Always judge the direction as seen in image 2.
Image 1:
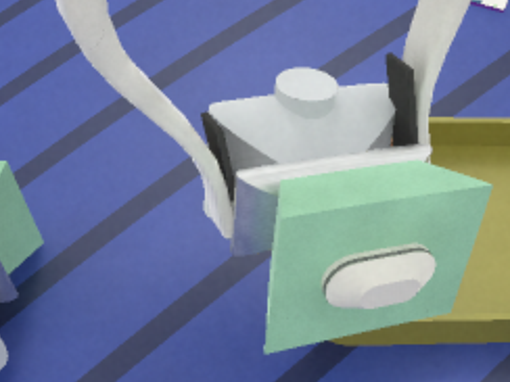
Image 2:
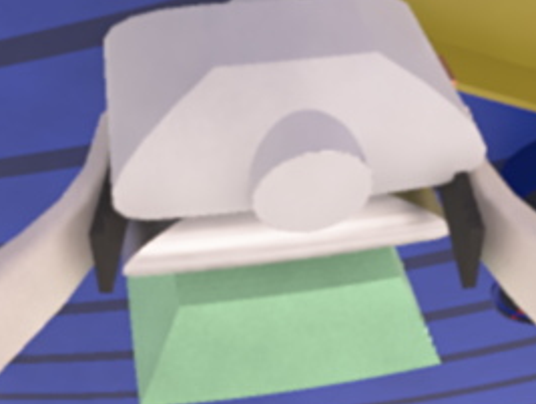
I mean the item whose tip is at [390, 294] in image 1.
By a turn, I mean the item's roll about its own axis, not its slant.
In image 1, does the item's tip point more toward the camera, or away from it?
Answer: toward

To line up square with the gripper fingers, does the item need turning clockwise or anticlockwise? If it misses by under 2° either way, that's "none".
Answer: clockwise

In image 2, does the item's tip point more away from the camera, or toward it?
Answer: away
